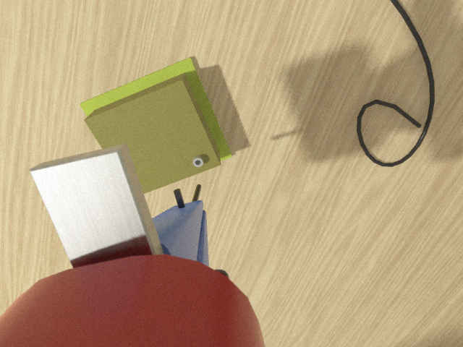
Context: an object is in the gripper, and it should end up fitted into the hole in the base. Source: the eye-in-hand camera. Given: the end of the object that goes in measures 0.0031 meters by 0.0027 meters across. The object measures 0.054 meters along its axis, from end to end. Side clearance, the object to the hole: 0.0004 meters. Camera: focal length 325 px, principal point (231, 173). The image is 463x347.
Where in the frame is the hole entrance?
(198, 162)

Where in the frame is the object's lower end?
(199, 186)

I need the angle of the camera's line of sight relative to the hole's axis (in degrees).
25.6°

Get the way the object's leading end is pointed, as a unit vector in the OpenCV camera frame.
[0.00, -0.31, 0.95]

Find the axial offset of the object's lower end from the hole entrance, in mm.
27.4 mm

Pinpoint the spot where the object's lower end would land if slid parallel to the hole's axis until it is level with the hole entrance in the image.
(199, 166)

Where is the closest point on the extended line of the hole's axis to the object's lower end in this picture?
(196, 182)

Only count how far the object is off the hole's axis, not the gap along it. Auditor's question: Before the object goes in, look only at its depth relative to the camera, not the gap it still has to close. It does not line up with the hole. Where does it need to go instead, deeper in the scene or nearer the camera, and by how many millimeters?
Nearer the camera, 2.6 mm

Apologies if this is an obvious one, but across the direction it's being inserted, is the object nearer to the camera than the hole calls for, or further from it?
further

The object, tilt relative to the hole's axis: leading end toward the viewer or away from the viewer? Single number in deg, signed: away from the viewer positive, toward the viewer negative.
+9.0

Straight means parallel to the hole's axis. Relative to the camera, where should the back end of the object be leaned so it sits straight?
Away from the camera

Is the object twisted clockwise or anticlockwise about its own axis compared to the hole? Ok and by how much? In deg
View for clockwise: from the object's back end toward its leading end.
Hard to tell from this view: probably between 31.0° clockwise and 25.0° anticlockwise. I'd look again from closer, or from another side.
